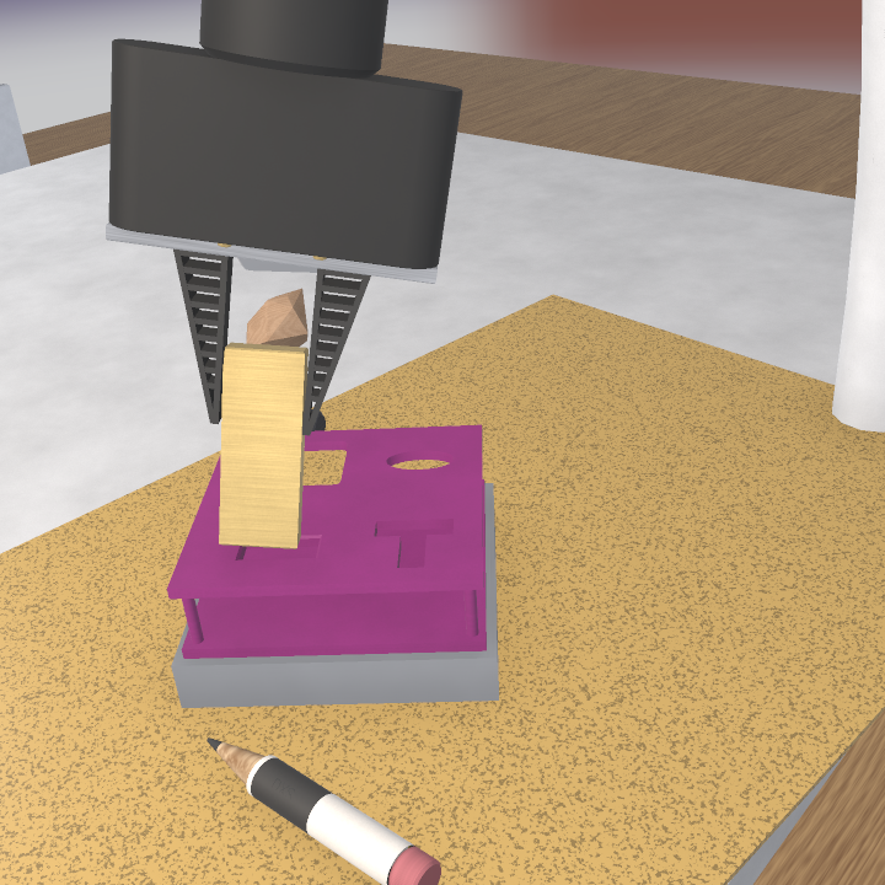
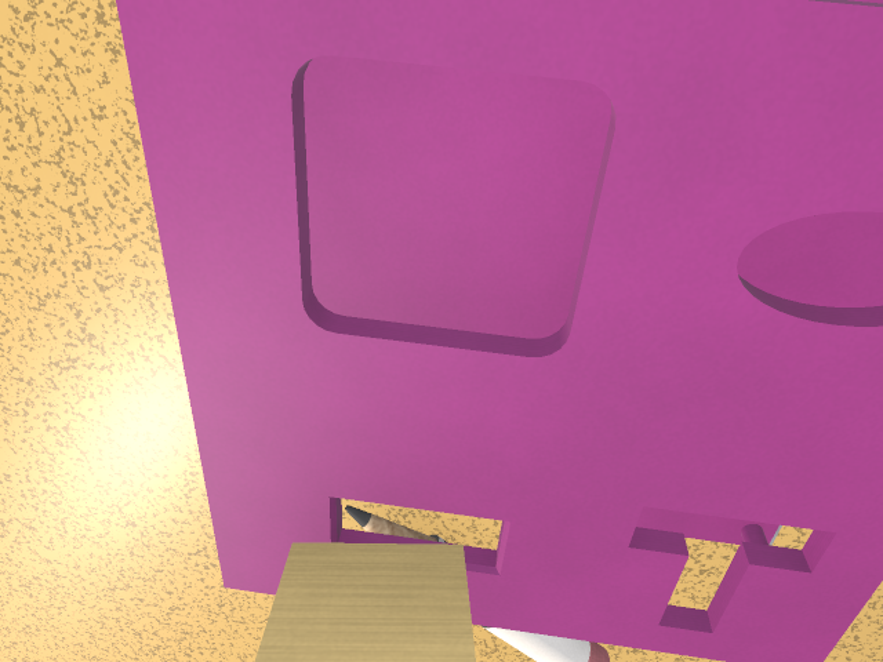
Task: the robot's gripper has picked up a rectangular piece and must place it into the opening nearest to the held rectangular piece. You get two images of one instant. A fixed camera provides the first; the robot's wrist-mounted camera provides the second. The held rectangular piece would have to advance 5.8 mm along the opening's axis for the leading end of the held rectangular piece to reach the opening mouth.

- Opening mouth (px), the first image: [279, 547]
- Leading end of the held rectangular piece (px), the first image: [260, 542]
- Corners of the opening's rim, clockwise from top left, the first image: [244, 538], [319, 536], [315, 556], [238, 558]
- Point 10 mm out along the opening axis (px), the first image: [276, 527]
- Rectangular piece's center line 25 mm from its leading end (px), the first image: [262, 482]
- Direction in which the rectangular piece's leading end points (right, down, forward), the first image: [-0.07, 0.97, 0.24]
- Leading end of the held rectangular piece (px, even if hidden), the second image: [378, 571]
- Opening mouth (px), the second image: [417, 537]
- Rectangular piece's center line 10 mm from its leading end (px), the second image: [374, 609]
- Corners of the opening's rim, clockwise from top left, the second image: [334, 501], [504, 524], [495, 571], [336, 548]
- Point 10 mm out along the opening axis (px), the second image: [409, 582]
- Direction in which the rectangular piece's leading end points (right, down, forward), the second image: [-0.03, -0.28, 0.96]
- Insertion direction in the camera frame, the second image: [0.11, -0.54, 0.83]
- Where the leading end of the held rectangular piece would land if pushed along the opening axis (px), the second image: [383, 546]
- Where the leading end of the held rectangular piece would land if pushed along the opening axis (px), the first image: [262, 553]
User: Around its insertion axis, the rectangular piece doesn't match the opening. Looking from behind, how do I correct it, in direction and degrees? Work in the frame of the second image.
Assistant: Clockwise by 3°
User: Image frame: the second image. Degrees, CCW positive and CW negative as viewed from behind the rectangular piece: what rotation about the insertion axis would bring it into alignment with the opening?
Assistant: -3°
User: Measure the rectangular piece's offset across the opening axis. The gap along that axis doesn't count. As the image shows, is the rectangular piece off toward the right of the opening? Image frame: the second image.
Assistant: No
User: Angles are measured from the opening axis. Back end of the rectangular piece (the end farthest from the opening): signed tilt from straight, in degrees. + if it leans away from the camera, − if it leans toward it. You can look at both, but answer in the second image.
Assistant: -18°
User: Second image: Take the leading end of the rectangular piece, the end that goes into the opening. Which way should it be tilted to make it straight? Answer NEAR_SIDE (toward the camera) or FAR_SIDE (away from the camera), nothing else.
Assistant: NEAR_SIDE
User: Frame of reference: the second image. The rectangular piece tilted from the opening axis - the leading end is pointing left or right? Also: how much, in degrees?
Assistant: 5° left
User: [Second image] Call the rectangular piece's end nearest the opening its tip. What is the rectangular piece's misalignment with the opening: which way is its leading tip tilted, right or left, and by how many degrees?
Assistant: Left, 5 degrees
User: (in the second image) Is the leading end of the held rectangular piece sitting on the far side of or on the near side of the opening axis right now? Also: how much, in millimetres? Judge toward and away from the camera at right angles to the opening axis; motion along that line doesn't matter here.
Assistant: 4.6 mm to the far side
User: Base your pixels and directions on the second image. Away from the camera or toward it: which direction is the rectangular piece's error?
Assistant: Away from the camera.
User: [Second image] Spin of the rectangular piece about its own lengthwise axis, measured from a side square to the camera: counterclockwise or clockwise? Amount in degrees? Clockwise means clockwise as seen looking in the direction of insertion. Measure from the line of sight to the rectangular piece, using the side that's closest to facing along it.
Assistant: 4° counterclockwise
